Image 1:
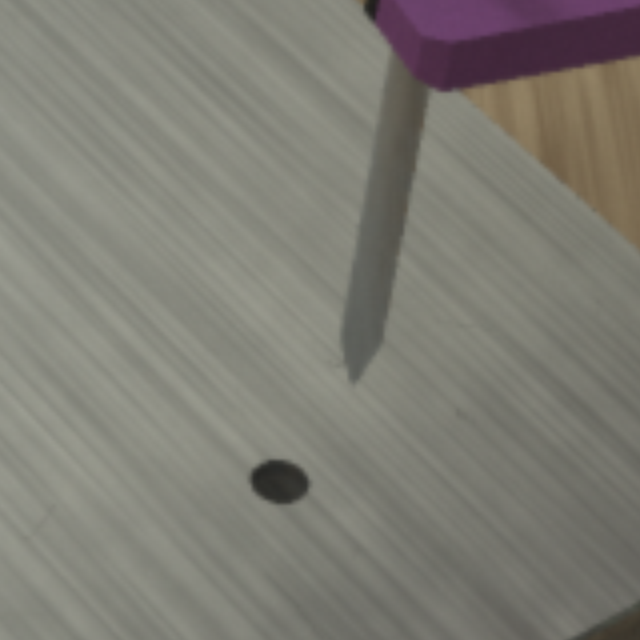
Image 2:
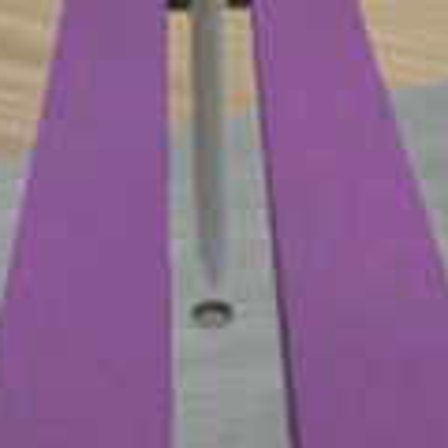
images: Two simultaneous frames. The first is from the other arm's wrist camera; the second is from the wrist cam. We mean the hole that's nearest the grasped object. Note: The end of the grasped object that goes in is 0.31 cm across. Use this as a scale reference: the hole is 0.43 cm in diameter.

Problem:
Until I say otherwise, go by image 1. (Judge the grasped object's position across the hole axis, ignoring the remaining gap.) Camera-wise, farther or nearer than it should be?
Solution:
Farther
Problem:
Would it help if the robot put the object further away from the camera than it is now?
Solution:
No
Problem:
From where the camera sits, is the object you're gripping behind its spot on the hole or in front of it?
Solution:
Behind
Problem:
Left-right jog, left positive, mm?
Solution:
3.9 mm
